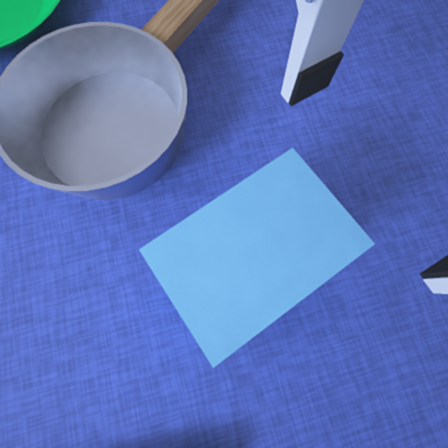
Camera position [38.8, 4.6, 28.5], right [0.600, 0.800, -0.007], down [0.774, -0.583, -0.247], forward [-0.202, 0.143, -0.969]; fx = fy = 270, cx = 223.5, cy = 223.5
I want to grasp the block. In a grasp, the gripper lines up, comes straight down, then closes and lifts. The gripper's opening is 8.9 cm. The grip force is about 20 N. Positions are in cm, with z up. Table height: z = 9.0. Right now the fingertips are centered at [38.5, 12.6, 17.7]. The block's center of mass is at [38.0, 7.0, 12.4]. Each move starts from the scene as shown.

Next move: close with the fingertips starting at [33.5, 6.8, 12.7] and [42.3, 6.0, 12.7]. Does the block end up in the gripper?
Yes.

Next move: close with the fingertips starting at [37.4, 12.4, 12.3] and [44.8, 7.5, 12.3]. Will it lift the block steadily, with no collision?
No.

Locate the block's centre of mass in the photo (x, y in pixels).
[250, 256]

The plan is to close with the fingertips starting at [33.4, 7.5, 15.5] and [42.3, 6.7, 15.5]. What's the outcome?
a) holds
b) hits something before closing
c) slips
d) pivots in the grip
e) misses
a

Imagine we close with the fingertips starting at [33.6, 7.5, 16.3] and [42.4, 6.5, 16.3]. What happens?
The fingers miss it, and close on air.

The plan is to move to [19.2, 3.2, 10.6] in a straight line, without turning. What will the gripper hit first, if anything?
The block

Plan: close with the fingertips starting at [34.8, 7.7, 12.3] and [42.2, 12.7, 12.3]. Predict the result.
A finger hits the block on the way in.

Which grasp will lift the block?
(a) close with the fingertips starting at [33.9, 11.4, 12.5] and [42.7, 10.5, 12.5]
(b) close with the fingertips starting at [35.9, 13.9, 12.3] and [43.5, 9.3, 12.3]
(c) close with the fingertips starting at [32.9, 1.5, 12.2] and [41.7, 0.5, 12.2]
(a)
